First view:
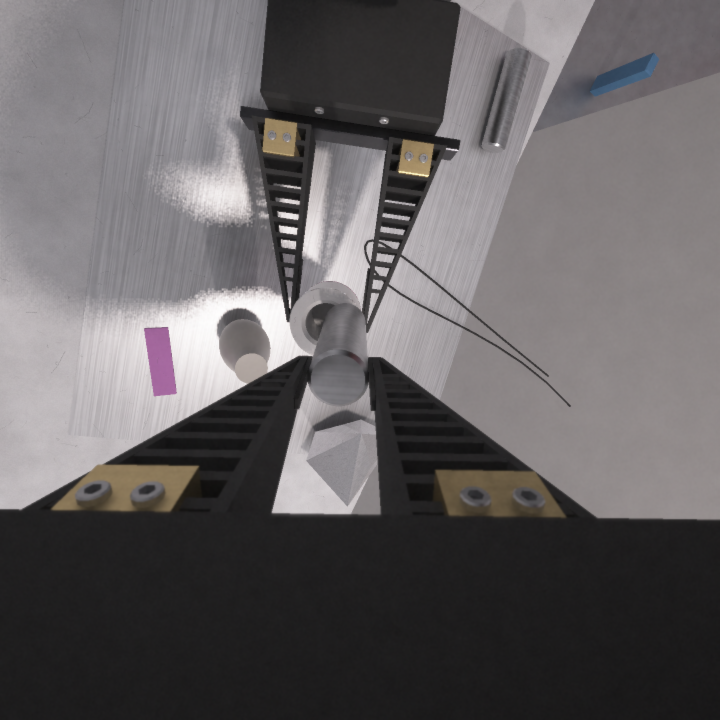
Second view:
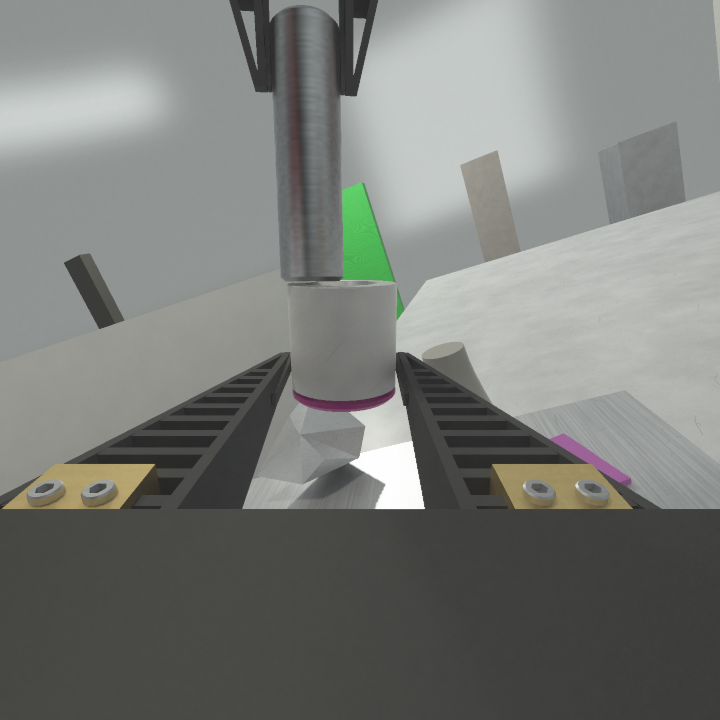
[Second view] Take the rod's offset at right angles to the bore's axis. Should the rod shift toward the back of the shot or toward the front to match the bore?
Toward the back
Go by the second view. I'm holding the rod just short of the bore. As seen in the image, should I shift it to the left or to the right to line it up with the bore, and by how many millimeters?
To the right, 11 mm
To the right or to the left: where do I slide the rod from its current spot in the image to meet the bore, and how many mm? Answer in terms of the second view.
To the right, 11 mm
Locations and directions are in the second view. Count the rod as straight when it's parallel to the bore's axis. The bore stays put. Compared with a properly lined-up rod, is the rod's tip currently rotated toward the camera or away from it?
The tip is rotated 4° toward the camera.
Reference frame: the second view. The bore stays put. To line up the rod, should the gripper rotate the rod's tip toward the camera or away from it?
Rotate the tip 4° away from the camera.
